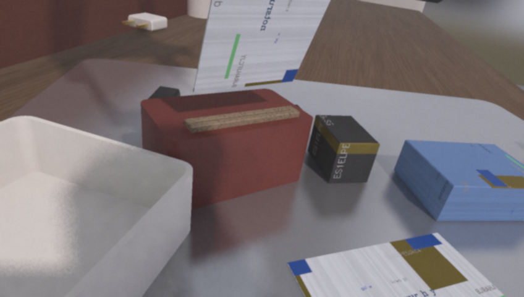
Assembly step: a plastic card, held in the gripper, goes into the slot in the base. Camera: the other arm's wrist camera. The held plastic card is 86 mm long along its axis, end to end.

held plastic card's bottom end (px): [246, 86]
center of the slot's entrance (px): [246, 115]
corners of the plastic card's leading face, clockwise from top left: [195, 91], [289, 80], [290, 81], [196, 92]
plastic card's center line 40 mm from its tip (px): [272, 9]
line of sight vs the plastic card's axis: 52°
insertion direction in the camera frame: [-0.13, 0.86, 0.50]
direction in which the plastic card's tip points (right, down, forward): [-0.29, 0.62, 0.73]
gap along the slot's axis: 15 mm
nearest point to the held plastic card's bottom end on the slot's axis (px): [250, 86]
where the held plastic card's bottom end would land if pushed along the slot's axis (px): [243, 114]

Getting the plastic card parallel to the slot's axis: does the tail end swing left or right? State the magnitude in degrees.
left, 10°

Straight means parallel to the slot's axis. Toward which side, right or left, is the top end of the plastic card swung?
right

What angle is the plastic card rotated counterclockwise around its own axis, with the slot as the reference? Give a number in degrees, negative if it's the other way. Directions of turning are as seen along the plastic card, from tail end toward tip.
0

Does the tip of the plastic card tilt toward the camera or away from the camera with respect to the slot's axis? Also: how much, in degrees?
away, 19°

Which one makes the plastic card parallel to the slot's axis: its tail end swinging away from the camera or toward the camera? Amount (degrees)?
away, 19°

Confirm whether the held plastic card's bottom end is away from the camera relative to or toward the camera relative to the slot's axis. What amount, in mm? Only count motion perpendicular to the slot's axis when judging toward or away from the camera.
0 mm
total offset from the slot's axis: 2 mm
